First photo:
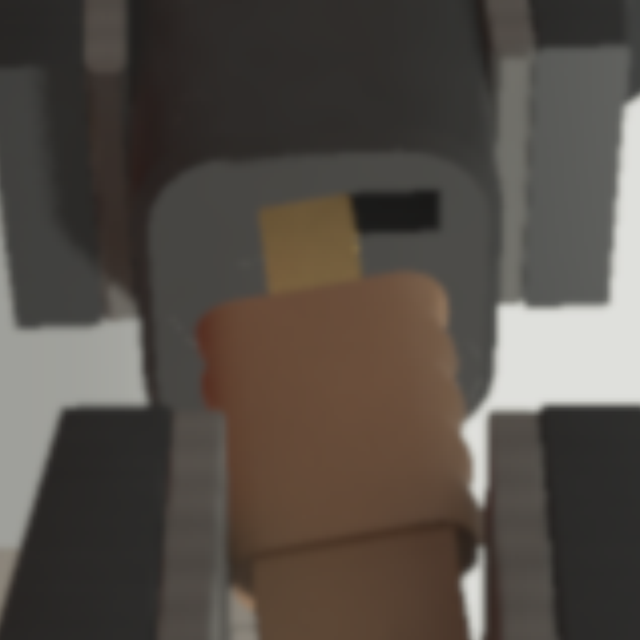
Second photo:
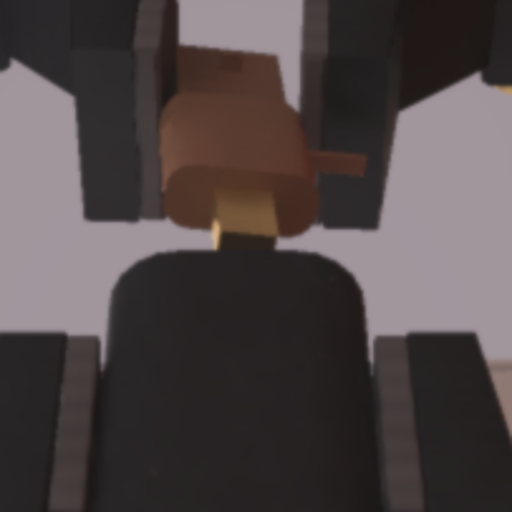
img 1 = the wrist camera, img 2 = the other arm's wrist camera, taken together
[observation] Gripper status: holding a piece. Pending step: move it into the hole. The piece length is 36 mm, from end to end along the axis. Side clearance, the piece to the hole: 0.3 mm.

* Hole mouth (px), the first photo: (390, 212)
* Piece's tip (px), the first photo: (306, 215)
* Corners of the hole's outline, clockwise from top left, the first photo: (340, 192), (441, 189), (440, 231), (340, 235)
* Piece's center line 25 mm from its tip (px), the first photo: (359, 588)
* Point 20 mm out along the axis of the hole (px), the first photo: (416, 467)
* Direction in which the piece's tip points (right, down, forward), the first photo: [-0.11, -0.76, 0.64]
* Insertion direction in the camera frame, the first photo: [-0.06, -0.69, 0.72]
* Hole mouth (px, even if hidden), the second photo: (187, 296)
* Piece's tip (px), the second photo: (247, 246)
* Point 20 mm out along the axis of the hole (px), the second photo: (192, 162)
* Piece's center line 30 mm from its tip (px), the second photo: (227, 95)
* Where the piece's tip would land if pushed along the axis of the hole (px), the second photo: (247, 268)
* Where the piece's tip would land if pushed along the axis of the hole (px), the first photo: (303, 177)

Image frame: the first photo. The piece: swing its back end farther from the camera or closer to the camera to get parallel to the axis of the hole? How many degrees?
Closer, 6.8°

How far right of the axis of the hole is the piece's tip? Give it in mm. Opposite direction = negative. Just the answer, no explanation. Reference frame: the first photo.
-5

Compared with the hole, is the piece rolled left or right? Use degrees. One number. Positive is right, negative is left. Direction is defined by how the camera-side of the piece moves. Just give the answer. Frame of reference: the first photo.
-8.1

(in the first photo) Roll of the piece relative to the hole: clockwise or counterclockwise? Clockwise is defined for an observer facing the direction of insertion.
Counterclockwise

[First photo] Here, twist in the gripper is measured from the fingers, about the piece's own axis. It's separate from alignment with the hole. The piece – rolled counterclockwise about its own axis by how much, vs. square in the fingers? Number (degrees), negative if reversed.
7.4

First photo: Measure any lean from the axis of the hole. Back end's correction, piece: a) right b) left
b

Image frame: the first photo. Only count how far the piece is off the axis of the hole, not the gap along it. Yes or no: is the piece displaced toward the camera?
Yes

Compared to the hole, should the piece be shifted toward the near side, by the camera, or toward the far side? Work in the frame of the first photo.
Toward the far side, 3 mm.

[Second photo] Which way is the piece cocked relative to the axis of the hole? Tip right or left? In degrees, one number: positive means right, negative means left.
3.1
